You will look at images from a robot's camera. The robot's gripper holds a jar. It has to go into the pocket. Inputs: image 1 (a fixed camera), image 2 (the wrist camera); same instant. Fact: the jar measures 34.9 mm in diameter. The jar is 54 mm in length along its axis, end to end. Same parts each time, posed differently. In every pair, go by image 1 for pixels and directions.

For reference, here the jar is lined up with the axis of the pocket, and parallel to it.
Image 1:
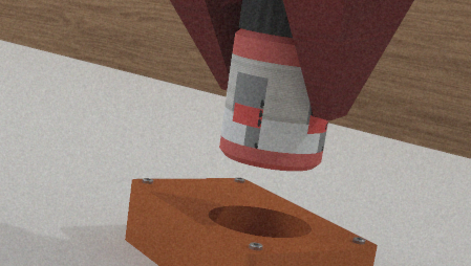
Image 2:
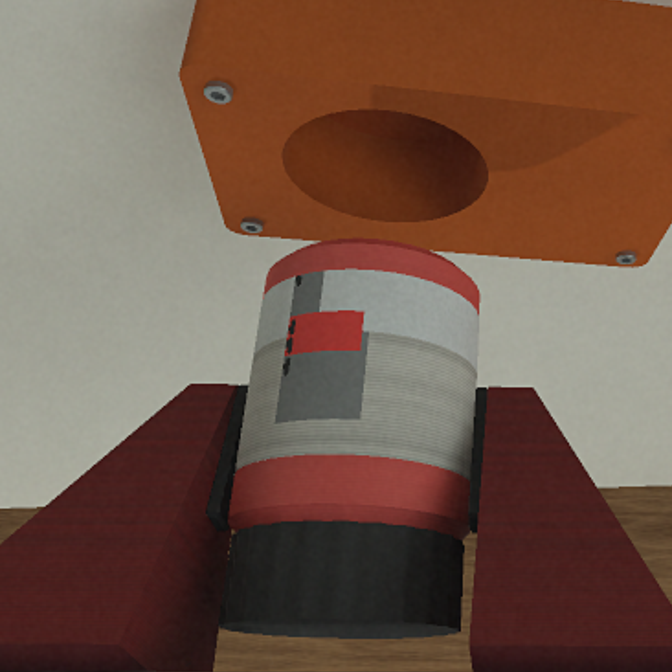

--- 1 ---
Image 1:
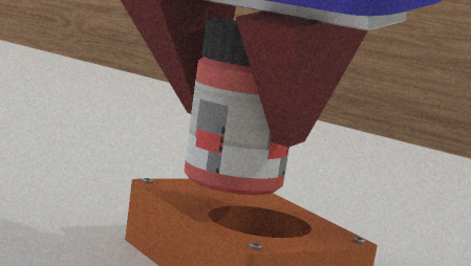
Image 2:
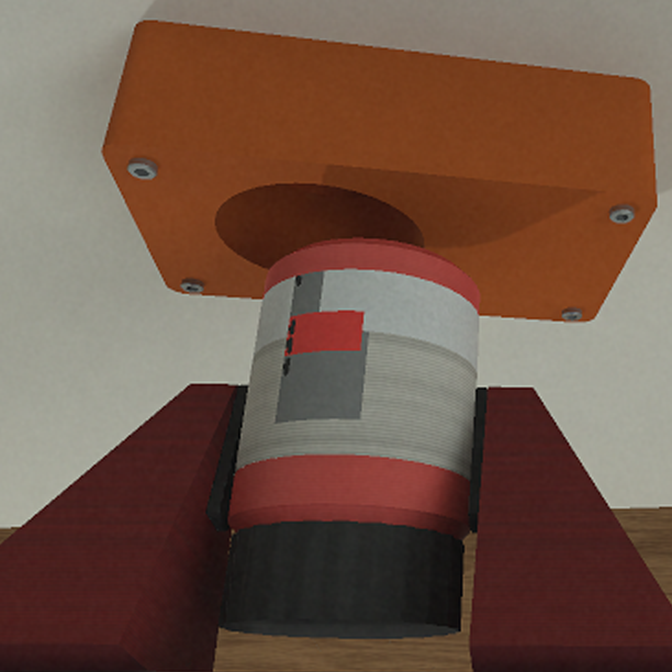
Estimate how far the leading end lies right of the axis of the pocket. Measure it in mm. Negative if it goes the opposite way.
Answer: -11.2

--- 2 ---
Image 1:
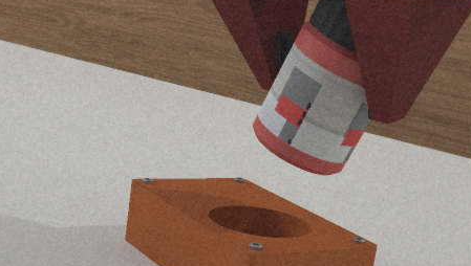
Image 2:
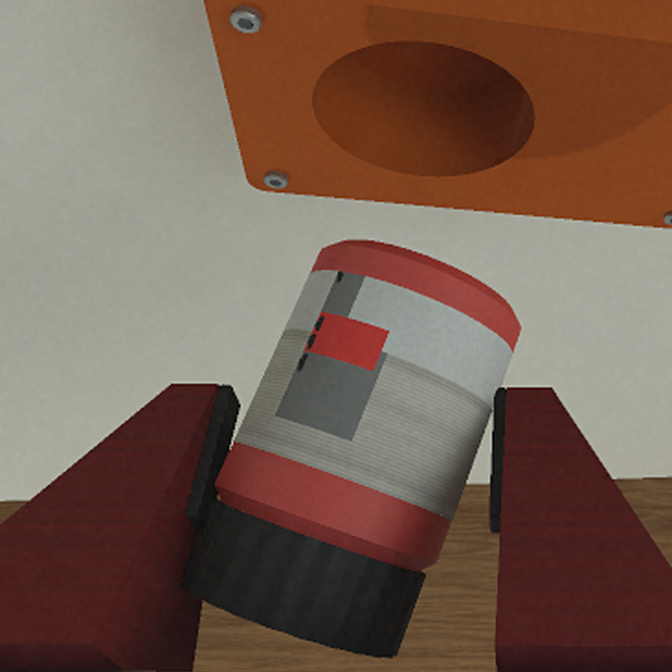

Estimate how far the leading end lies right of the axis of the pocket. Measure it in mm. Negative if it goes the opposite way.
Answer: 8.3

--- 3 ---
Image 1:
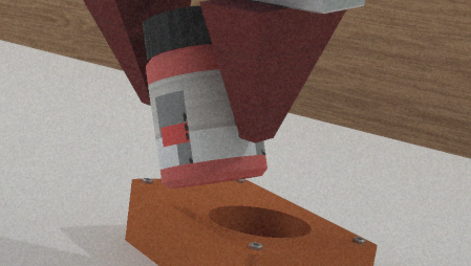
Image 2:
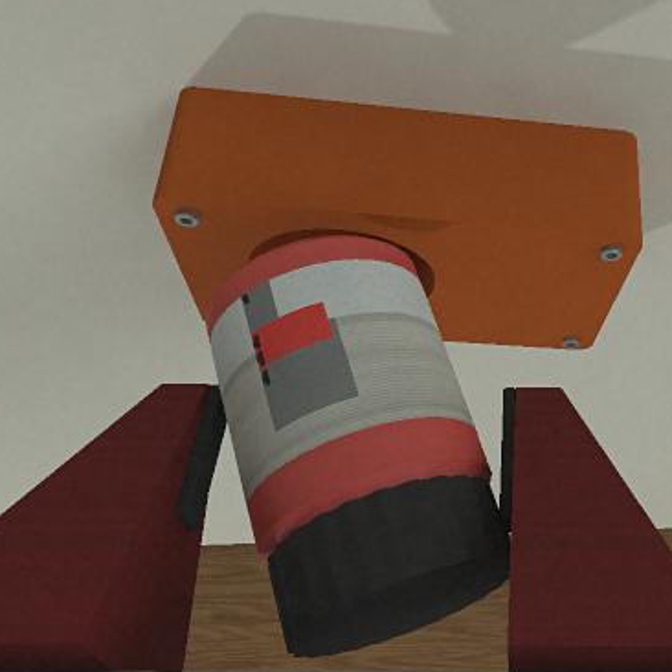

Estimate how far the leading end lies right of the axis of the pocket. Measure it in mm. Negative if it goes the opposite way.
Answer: -16.6

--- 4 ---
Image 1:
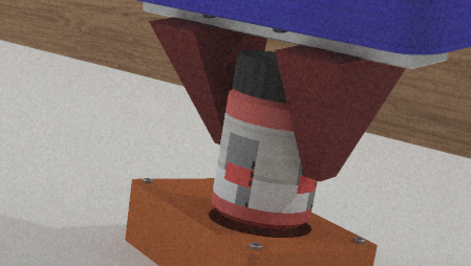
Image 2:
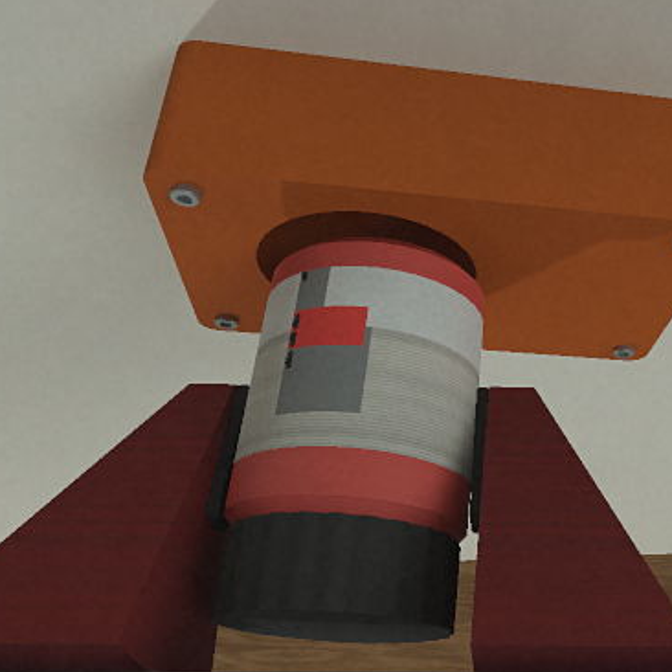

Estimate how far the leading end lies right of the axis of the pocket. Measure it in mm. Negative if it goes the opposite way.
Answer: -0.4

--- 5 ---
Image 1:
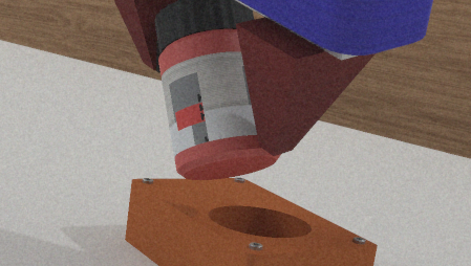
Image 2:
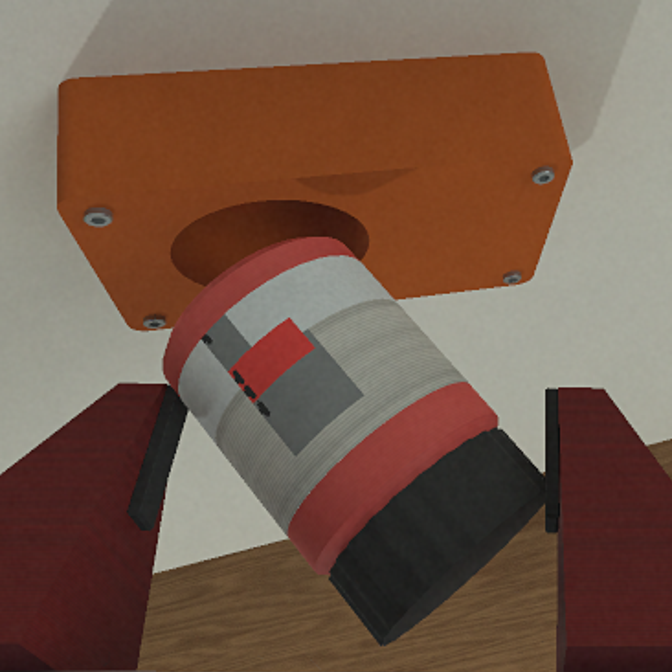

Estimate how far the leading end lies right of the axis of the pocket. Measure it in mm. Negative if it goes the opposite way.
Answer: -12.5
